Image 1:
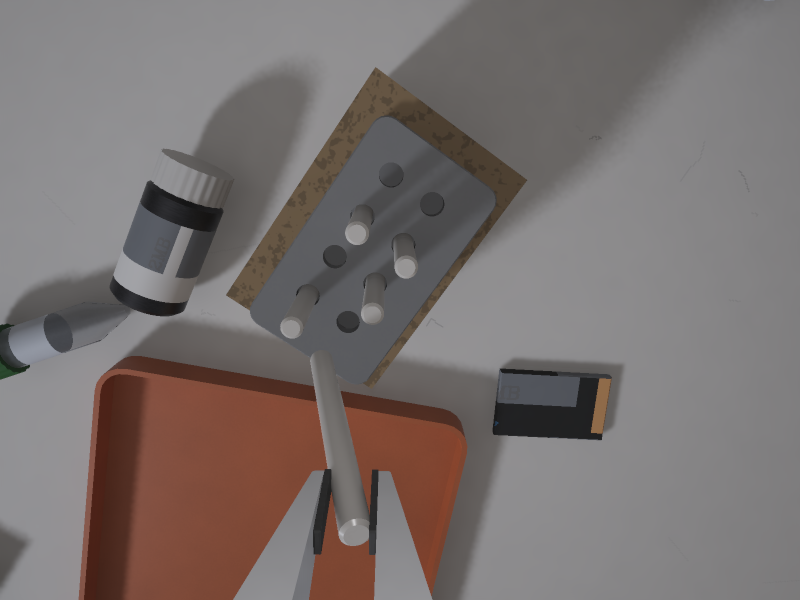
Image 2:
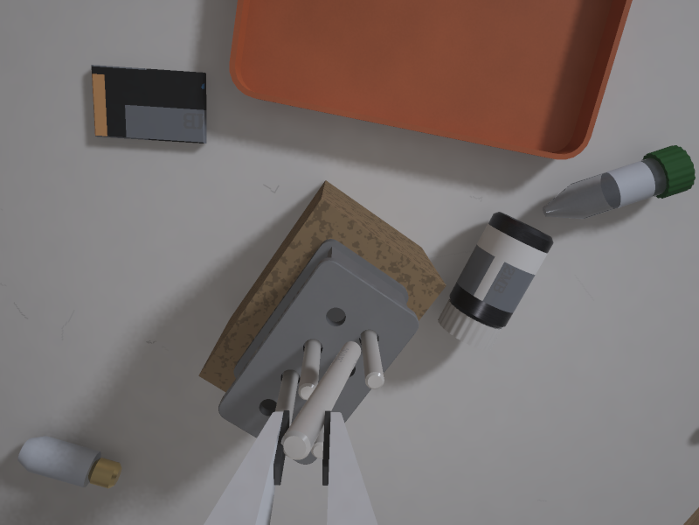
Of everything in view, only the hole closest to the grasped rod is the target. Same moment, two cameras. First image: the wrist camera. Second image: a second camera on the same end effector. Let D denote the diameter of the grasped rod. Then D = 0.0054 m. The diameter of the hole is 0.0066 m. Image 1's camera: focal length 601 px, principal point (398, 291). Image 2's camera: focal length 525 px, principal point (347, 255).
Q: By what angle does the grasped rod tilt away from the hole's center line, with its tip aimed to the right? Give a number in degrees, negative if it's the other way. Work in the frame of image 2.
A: 11.1
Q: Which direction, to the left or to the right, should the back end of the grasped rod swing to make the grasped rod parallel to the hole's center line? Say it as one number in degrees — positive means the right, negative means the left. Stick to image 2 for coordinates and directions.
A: 11.1
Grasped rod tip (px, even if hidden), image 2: (352, 350)
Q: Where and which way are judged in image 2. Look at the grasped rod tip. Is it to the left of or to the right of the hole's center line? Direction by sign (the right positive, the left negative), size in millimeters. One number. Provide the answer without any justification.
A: 5
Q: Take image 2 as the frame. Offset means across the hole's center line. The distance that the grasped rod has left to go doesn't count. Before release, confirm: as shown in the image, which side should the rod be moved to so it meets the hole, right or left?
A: Left
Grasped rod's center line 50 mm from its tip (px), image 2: (306, 427)
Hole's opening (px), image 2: (335, 317)
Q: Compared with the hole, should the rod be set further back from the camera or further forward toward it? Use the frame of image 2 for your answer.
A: Further back
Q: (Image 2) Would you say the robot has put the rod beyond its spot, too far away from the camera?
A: No
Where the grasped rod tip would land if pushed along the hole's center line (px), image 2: (350, 315)
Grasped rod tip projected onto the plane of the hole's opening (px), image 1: (331, 324)
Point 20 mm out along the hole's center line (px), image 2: (335, 341)
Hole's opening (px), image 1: (348, 322)
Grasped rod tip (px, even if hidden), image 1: (321, 358)
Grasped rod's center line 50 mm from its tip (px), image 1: (349, 501)
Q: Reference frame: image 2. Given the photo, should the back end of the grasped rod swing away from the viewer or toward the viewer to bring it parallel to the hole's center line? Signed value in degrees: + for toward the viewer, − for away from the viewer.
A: -7.9
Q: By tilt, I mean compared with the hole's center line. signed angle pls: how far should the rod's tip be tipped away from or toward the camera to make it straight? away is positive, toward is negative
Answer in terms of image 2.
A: -7.9°
